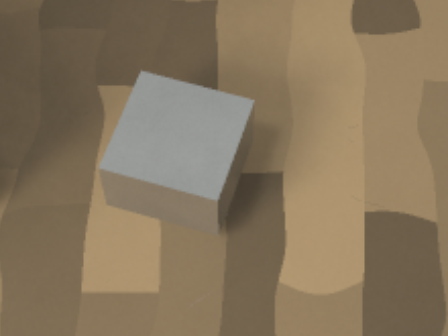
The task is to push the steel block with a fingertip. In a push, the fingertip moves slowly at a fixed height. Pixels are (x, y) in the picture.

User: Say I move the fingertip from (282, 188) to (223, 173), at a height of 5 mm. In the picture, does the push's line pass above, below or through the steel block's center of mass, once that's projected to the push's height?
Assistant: Through it

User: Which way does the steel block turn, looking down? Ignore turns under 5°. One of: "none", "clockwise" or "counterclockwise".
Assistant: none
